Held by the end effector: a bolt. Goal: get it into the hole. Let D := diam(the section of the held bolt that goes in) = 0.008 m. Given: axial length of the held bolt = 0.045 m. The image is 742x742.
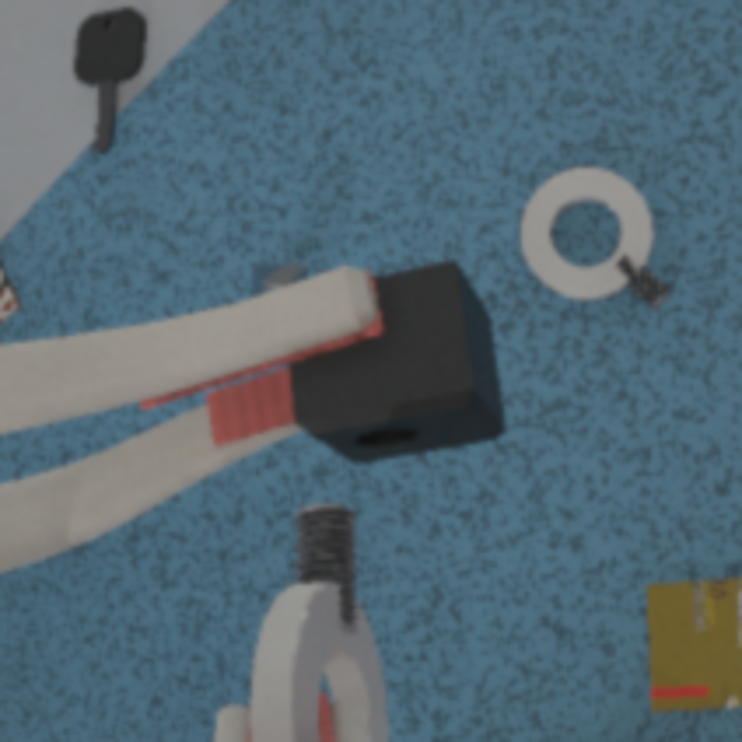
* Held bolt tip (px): (325, 512)
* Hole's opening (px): (387, 438)
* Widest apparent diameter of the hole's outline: 65 px
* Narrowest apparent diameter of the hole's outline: 18 px
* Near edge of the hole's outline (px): (387, 429)
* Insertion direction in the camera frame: [-0.07, -0.96, 0.28]
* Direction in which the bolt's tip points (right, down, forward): [0.00, -0.93, 0.37]
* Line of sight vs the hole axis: 74 degrees
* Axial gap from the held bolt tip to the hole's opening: 10 mm
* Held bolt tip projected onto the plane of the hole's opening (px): (319, 441)
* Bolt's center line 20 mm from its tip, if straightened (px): (338, 668)

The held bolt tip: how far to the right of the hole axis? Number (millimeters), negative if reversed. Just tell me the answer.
-9

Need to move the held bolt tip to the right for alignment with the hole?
Yes

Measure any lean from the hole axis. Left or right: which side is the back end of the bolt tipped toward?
Left

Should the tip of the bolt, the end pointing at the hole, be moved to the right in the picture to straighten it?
No

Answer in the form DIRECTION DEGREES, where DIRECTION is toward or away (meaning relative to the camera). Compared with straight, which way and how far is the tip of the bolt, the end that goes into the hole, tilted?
away 6

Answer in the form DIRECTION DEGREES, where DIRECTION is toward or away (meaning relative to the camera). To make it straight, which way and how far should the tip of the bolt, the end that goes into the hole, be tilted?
toward 6
